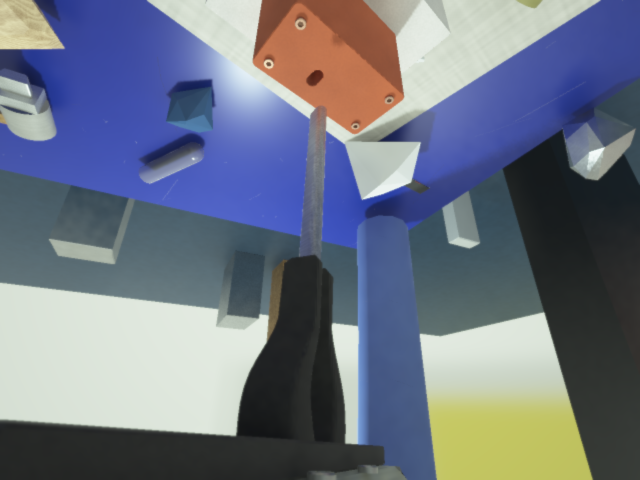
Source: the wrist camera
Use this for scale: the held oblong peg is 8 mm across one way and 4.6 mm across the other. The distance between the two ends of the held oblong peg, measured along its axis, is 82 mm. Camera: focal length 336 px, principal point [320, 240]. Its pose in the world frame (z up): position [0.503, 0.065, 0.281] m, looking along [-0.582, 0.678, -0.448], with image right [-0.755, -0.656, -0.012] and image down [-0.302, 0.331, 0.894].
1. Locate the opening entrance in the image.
[314, 78]

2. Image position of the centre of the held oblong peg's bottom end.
[318, 113]

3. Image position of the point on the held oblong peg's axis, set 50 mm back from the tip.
[312, 213]

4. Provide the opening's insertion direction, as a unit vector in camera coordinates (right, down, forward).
[0.01, -0.89, 0.45]

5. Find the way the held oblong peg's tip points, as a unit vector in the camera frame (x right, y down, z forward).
[0.04, -0.86, 0.52]

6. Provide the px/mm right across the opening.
2.4

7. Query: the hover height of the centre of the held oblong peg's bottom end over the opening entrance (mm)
16.4 mm

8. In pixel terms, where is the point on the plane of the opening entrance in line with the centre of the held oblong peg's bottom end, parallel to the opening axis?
[319, 85]

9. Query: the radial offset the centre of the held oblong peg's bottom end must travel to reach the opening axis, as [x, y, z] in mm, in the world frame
[3.5, -1.4, 0.0]

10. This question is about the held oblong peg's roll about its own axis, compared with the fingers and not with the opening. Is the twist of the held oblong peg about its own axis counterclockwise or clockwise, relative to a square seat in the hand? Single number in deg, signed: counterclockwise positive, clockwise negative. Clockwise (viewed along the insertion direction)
+31

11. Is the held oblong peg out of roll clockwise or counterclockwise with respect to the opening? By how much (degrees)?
Counterclockwise, 2°

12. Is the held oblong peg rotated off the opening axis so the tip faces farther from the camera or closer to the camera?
Farther

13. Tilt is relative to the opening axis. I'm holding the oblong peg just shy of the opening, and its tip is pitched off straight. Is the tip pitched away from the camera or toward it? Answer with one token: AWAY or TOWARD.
AWAY

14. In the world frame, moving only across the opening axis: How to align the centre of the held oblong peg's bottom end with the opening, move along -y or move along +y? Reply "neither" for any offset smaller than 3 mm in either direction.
neither

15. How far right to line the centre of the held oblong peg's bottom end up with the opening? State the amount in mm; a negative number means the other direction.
-1.8

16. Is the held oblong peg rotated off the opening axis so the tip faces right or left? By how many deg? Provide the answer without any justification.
Right, 2°

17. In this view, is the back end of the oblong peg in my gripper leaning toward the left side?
Yes

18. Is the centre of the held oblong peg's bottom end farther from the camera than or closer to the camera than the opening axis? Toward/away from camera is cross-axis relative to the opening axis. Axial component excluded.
Farther

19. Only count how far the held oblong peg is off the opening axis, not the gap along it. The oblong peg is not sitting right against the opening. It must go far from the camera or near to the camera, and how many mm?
Near to the camera, by 3.3 mm.

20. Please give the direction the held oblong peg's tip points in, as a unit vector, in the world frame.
[-0.07, 0.04, -1.00]
